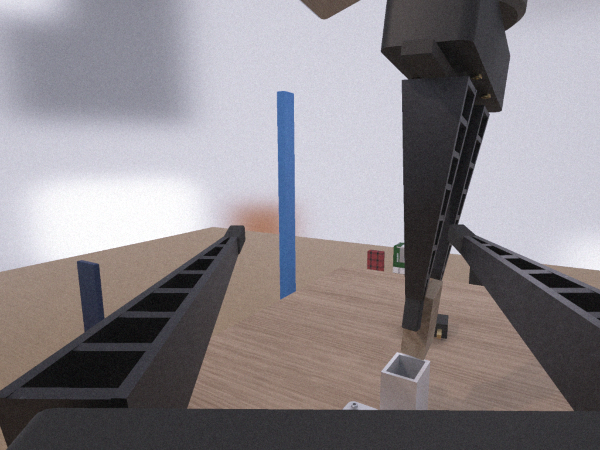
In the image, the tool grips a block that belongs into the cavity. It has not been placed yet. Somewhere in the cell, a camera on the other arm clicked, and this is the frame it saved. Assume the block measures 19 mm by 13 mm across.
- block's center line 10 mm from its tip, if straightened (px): (417, 329)
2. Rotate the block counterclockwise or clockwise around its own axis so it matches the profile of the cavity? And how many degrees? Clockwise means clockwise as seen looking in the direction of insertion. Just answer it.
0°
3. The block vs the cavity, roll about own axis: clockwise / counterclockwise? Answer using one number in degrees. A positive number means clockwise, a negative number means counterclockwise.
0
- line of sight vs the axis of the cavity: 61°
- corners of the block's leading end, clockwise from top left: (411, 332), (433, 340), (423, 361), (400, 352)
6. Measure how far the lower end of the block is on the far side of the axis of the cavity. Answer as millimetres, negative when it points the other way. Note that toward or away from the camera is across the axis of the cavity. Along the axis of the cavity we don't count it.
16.6
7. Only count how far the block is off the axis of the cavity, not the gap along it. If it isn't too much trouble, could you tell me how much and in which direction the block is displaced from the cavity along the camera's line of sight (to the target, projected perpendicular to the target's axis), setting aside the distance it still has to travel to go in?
16.6 mm away from the camera
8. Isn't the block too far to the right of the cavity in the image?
Yes
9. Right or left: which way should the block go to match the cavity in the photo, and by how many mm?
Left, 5.3 mm
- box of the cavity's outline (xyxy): [385, 354, 425, 379]
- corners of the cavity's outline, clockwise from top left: (399, 354), (425, 361), (414, 379), (385, 371)
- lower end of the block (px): (417, 346)
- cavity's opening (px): (406, 366)
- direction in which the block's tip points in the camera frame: [0.02, 0.90, 0.44]
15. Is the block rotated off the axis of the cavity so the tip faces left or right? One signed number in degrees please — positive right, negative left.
-4
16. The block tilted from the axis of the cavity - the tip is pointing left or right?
left
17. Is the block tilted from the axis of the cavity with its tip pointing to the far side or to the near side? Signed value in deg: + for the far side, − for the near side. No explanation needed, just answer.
15
